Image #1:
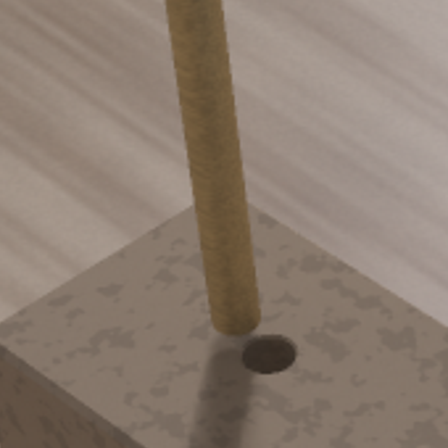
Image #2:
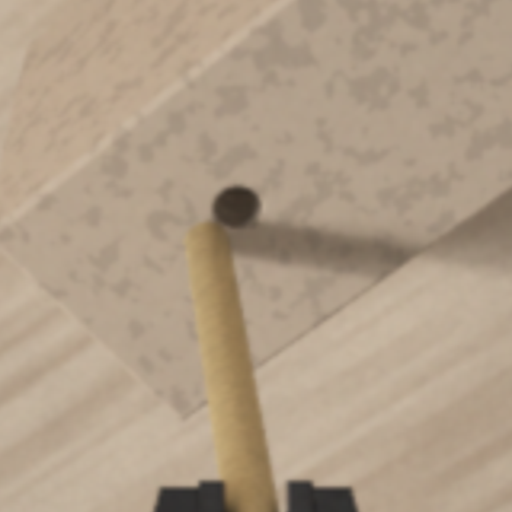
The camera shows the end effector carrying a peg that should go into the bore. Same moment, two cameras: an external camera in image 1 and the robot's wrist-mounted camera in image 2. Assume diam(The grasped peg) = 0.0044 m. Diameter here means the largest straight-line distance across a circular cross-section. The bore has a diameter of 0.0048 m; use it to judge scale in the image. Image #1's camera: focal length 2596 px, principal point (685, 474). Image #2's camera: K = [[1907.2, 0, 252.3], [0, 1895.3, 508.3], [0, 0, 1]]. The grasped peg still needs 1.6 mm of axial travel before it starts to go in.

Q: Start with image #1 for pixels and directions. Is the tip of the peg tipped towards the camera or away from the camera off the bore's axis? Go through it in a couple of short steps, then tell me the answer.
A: If it were straight, the peg would be seen about 49° from end-on
It's seen about 43° from end-on
Its tail end leans 49 - 43 = 6° towards the camera, so its tip points away from the camera
So: away
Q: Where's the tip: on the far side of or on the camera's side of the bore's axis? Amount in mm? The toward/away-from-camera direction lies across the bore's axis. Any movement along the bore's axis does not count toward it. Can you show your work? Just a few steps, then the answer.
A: Image #1: tip at (236, 319), bore at (268, 353)
Image #2: tip at (206, 240), bore at (238, 209)
Let g be the gap along the axis, d the offset away from image #1's camera, and s the offset to the right in image #1
s ≈ -2.5 mm
In image #1 it looks 3.3 mm out along the axis: 0.75 g + 0.67 d = 3.3
In image #2 it looks -3.0 mm across the axis (right is positive): -1.0 d - 0.06 s = -3.0
Solving: g = 1.6 mm, d = 3.2 mm
So: 3.2 mm to the far side
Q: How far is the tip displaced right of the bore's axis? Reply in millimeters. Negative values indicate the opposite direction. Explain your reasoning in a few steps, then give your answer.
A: Tip at (236, 319), bore at (268, 353)
Gap along the axis ≈ 1.6 mm
Pushed straight in, it lands at (238, 333)
Its miss has a component of 27.9 px left
Scale that way ≈ 11.34 px/mm
Offset = 27.9 / 11.34 = 2.5 mm
So: -2.5
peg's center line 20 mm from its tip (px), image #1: (214, 156)
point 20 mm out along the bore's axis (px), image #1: (248, 176)
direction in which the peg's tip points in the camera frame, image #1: [-0.04, 0.64, 0.77]
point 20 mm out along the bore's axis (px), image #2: (236, 315)
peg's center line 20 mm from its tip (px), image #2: (224, 348)
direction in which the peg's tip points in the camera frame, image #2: [-0.10, -0.60, 0.79]
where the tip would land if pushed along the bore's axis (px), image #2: (207, 232)
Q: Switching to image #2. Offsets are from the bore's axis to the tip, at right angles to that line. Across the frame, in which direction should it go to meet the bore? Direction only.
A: right
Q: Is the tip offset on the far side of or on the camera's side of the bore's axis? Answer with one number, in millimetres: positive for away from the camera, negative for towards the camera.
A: 2.7
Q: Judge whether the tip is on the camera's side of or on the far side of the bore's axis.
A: far side
